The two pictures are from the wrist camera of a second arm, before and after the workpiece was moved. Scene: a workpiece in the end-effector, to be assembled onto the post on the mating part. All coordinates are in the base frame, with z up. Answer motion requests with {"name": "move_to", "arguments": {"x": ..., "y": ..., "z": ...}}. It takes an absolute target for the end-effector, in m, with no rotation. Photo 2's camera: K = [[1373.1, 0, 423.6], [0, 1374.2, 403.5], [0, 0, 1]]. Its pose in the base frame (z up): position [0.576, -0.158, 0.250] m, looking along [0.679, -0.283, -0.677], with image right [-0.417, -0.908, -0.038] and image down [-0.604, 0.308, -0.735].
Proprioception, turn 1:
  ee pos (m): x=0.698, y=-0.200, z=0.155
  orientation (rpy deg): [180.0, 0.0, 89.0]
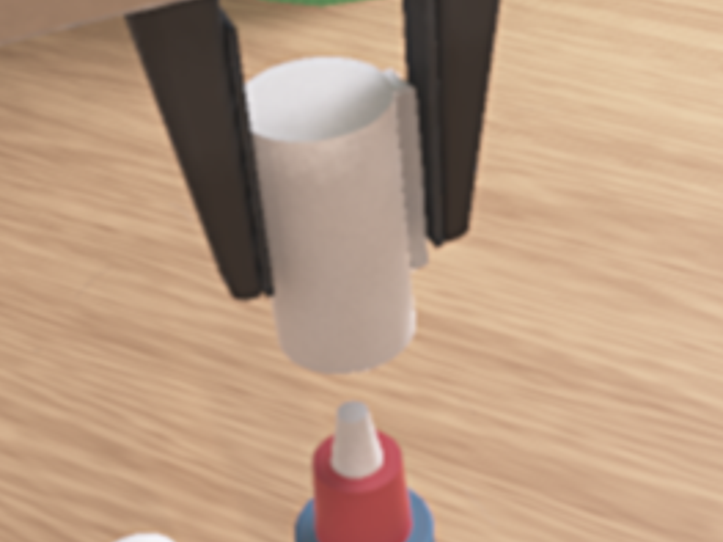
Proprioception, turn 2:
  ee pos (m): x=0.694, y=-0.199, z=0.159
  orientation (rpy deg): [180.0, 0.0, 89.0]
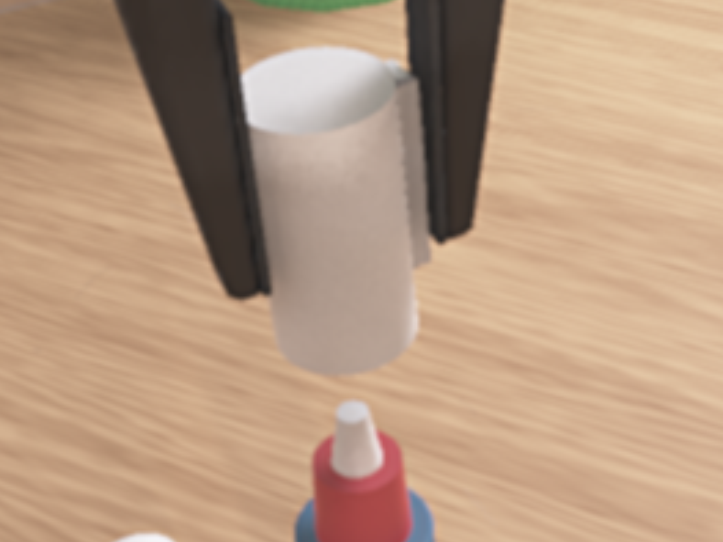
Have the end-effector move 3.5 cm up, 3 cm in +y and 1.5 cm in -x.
{"name": "move_to", "arguments": {"x": 0.679, "y": -0.169, "z": 0.194}}

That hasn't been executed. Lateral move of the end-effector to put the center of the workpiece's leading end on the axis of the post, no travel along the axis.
{"name": "move_to", "arguments": {"x": 0.690, "y": -0.197, "z": 0.159}}

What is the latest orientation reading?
[180.0, 0.0, 89.0]

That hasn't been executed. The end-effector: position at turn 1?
x=0.698, y=-0.200, z=0.155

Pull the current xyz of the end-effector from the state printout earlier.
x=0.694, y=-0.199, z=0.159
